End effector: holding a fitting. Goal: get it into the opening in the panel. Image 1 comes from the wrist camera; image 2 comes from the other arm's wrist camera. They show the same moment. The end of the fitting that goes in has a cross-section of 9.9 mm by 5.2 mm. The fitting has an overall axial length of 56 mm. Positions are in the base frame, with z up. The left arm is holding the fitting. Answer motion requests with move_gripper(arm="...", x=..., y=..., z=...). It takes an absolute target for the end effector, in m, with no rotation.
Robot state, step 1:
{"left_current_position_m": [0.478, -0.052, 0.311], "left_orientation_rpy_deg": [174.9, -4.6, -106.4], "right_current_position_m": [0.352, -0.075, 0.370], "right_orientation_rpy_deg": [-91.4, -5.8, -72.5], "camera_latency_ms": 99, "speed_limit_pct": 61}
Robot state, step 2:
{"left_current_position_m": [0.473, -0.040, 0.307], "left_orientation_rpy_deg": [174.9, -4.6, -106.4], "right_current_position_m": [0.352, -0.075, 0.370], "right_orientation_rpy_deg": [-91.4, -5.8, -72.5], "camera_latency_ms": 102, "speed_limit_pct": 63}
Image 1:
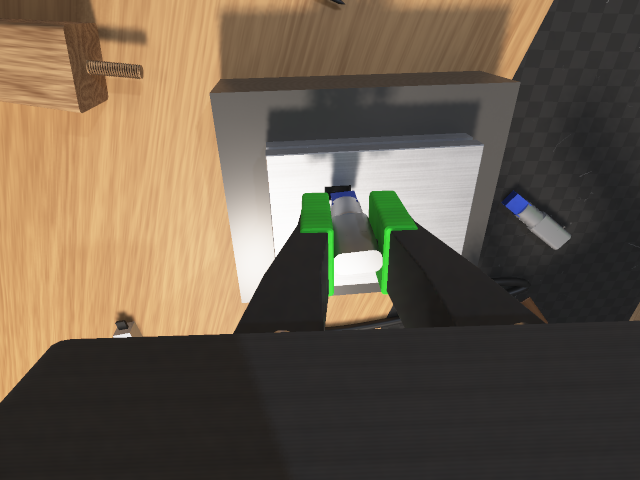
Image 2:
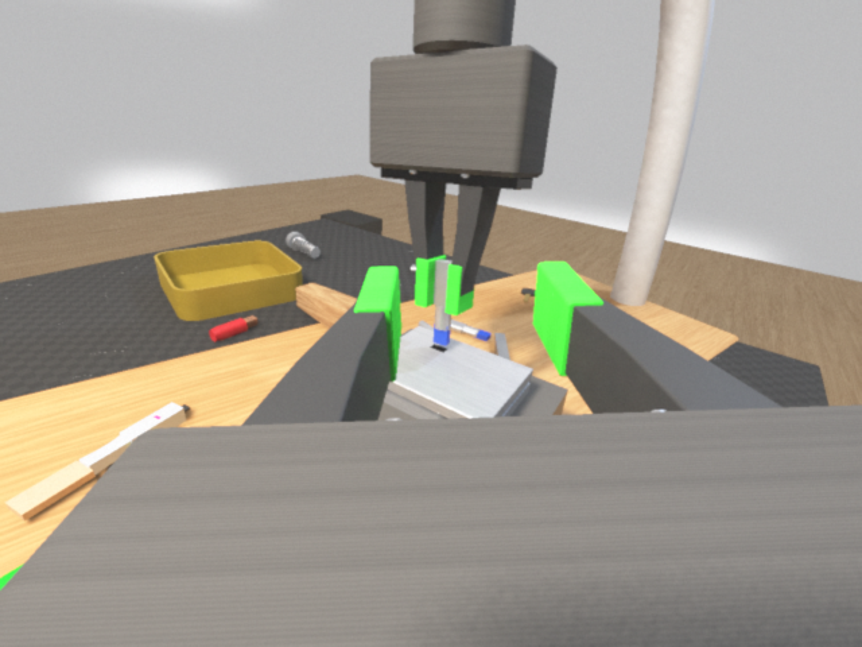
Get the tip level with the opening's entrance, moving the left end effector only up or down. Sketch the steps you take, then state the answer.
Now at [0.473, -0.040, 0.307]
Move by [0.000, 0.000, -0.005]
x: 0.473 + 0.000 = 0.473
y: -0.040 + 0.000 = -0.040
z: 0.307 - 0.005 = 0.302
Answer: move_gripper(arm="left", x=0.473, y=-0.040, z=0.302)

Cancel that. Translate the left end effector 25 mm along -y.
move_gripper(arm="left", x=0.473, y=-0.065, z=0.307)
